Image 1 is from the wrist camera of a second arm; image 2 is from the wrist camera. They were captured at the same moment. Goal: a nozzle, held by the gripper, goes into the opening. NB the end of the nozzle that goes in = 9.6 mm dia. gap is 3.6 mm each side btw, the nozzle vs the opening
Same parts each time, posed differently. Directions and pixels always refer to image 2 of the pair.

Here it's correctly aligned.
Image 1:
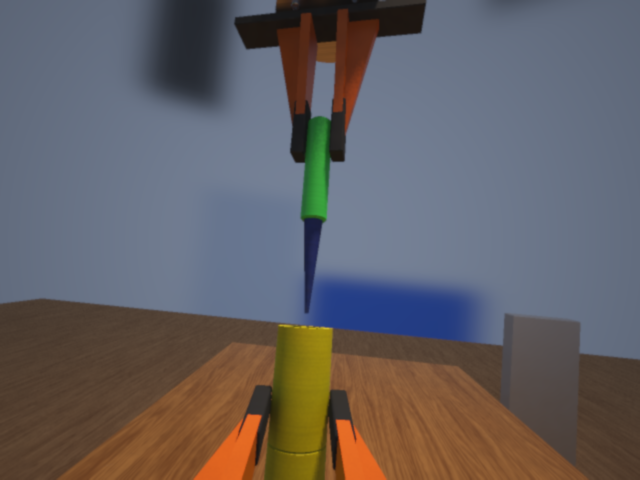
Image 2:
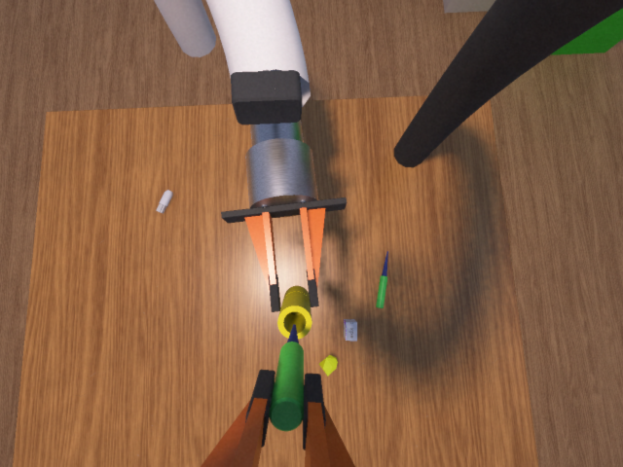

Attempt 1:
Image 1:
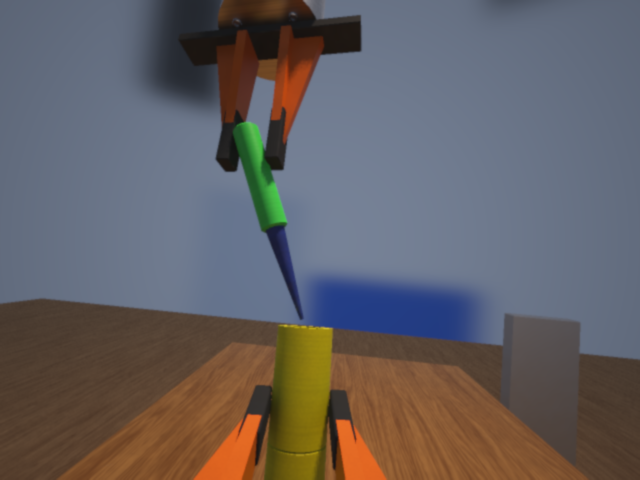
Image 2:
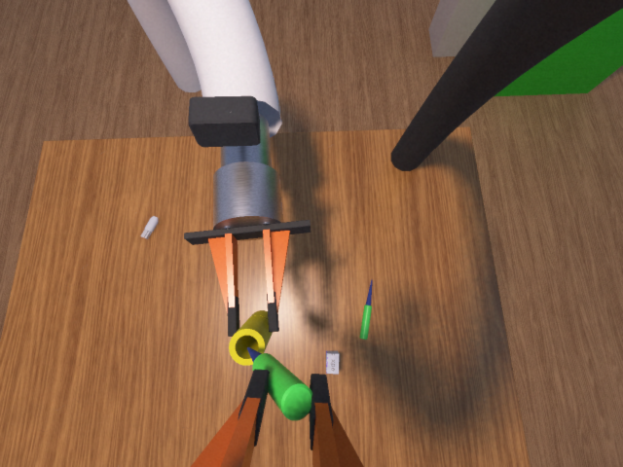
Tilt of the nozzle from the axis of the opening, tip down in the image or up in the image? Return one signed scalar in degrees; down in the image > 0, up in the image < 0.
4
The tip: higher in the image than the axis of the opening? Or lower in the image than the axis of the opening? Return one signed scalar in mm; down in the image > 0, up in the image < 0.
0.1
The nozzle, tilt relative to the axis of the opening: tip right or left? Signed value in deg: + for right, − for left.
-21
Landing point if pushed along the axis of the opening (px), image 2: (249, 347)

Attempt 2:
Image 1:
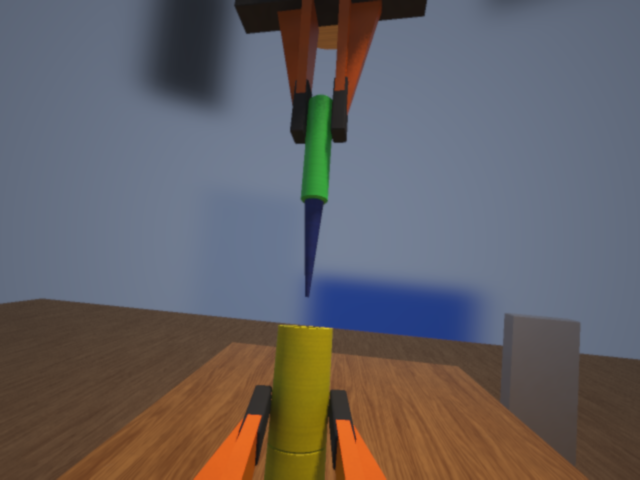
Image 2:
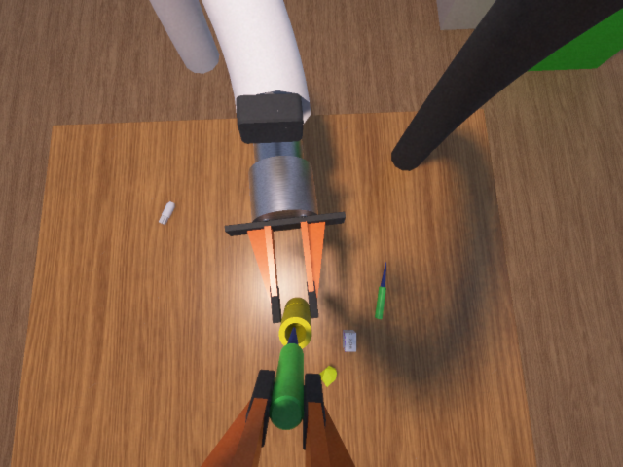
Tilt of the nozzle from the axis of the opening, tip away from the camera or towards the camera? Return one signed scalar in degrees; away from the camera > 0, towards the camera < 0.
0
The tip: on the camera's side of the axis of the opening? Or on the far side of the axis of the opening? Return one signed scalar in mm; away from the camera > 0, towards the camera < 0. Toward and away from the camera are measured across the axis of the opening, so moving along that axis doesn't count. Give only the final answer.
-7.9
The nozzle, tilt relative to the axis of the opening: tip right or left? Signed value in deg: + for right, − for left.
0
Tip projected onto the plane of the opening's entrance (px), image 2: (294, 323)

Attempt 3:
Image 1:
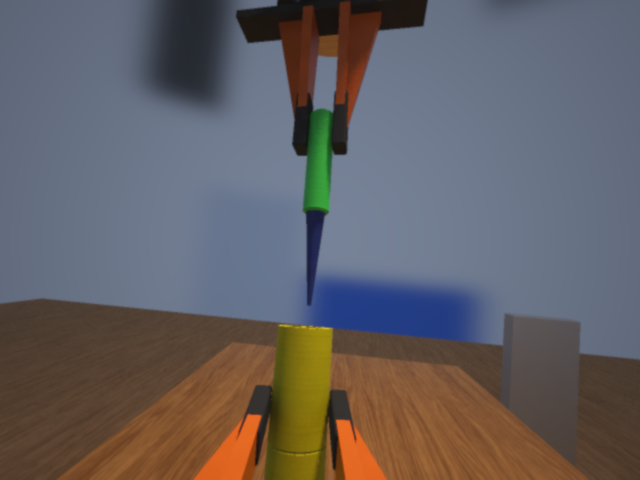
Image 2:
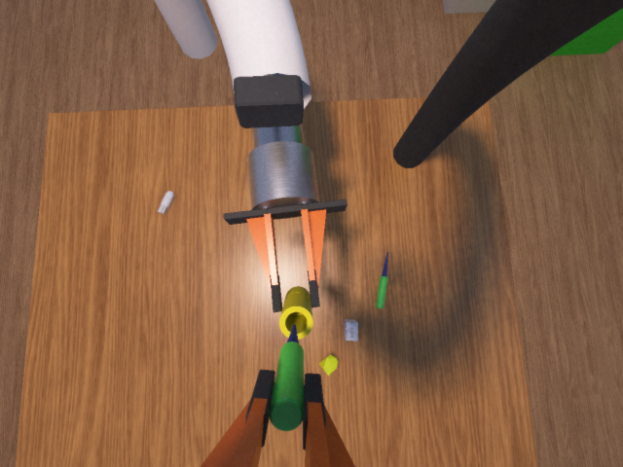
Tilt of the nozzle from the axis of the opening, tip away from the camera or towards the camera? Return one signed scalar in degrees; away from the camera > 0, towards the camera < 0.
0
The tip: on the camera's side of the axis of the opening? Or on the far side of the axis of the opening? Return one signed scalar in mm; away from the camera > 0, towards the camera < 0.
-1.3
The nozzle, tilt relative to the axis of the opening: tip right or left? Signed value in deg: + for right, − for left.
0
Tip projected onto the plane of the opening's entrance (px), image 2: (294, 321)

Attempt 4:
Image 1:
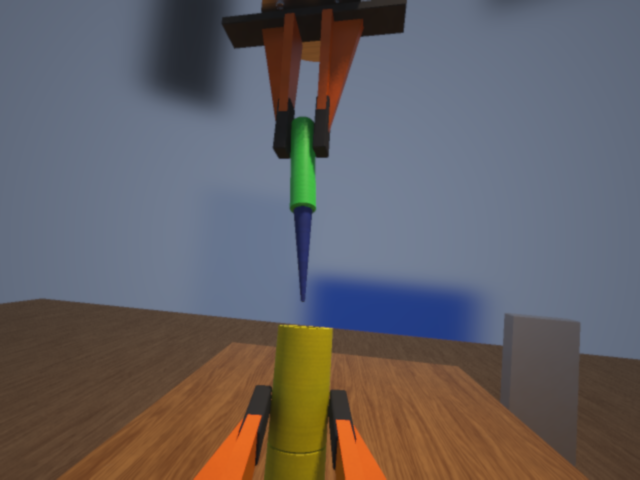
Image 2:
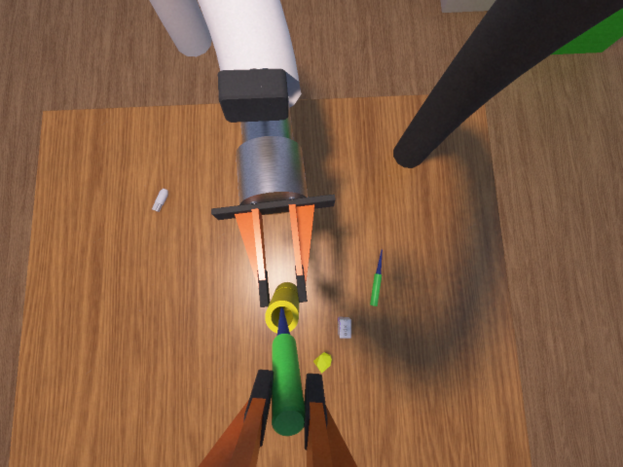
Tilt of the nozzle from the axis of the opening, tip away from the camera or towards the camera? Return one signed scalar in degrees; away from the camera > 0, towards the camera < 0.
-7
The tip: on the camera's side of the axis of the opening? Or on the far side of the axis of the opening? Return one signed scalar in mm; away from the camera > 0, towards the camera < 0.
-9.4
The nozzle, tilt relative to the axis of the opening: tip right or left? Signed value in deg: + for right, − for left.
-7
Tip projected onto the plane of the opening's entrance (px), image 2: (283, 304)

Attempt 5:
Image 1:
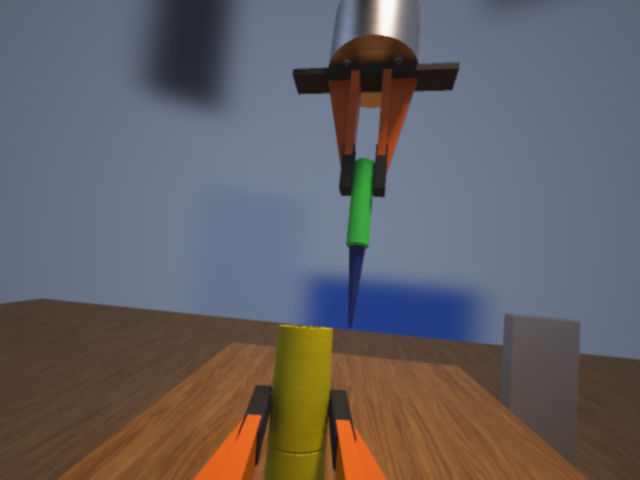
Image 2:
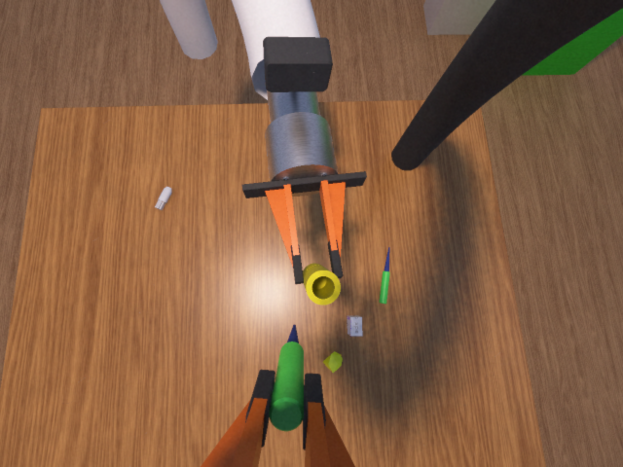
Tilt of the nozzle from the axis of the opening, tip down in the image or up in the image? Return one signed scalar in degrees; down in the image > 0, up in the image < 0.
-3
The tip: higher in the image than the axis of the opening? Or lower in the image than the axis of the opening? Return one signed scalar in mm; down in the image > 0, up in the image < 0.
26.9
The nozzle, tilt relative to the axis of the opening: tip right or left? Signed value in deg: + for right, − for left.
3
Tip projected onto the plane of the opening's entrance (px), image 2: (294, 325)
